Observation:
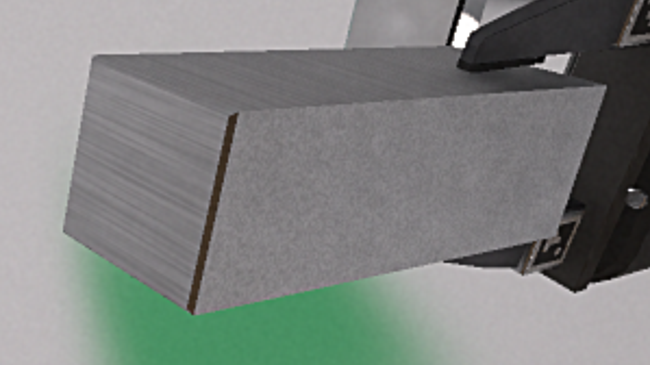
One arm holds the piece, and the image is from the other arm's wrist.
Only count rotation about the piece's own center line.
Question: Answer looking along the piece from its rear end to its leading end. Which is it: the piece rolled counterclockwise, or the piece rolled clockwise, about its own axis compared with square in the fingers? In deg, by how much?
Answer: Clockwise, 6°
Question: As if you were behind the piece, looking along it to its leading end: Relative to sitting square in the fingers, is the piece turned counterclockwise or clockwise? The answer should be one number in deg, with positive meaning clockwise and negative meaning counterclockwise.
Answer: 6
